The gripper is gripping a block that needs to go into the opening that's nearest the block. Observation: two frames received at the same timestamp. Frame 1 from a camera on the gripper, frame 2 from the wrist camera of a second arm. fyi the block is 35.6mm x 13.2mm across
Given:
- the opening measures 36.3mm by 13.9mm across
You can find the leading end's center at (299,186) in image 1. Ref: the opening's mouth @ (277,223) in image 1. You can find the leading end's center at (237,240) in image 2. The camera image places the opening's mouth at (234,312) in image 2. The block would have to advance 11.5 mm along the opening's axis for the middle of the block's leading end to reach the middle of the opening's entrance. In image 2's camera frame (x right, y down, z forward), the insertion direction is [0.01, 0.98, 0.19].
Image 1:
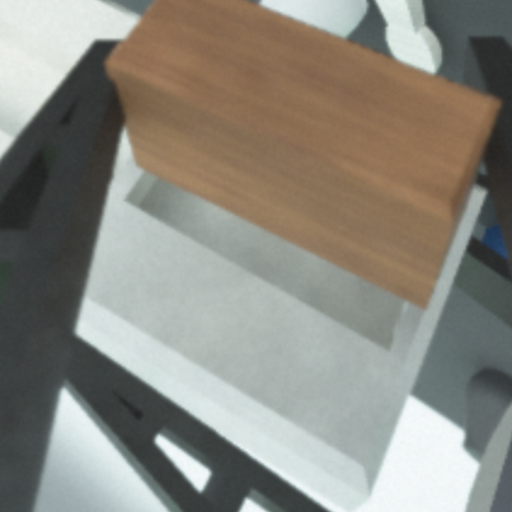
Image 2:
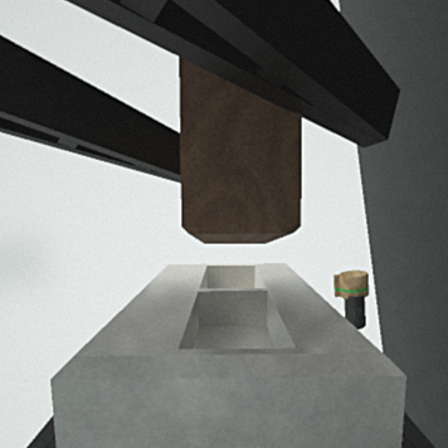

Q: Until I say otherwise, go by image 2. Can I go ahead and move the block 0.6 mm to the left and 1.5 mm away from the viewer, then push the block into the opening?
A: No. Swing the block's tail end 6.6° toward the viewer, pivoting on its leading end. Then make that move, and push it straight in.
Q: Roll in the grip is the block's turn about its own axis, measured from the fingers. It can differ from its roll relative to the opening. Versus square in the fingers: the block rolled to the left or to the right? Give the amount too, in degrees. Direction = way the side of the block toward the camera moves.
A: left, 27.2°
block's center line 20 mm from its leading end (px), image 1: (298,89)
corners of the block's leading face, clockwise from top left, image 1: (198,90), (459,207), (421,303), (145,166)
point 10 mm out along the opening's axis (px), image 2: (233,249)
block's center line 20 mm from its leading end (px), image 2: (236,103)
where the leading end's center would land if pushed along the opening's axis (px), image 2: (238,314)
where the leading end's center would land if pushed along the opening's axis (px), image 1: (290,225)
